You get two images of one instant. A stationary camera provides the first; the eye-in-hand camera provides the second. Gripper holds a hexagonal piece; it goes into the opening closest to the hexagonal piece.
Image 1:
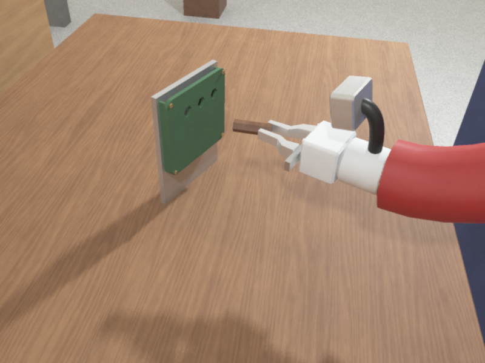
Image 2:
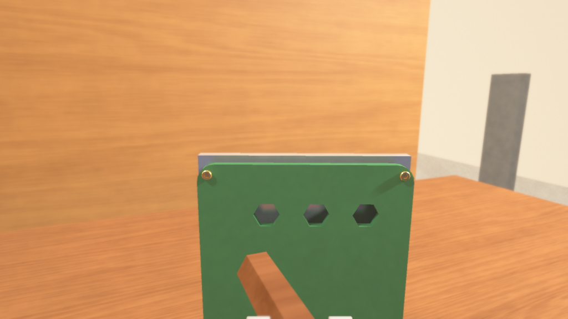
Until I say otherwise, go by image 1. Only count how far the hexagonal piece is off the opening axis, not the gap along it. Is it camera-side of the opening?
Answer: Yes.
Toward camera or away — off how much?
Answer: 2.8 mm toward the camera.
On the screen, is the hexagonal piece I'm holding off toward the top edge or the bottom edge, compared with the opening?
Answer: top
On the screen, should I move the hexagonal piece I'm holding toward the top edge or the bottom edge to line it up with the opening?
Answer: bottom
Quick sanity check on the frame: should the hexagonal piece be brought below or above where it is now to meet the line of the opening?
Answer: Below
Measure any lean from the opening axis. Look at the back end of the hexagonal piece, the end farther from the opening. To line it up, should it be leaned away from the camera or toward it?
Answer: Toward it
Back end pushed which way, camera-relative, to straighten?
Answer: Toward the camera.
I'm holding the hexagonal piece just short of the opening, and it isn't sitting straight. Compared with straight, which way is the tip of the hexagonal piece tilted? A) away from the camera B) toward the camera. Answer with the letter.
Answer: B
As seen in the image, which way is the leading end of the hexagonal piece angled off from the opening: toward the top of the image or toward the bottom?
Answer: bottom
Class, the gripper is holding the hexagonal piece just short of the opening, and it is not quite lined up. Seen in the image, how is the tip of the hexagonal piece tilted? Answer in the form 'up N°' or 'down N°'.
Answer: down 12°
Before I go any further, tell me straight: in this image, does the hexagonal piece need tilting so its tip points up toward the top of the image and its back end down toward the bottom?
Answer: Yes
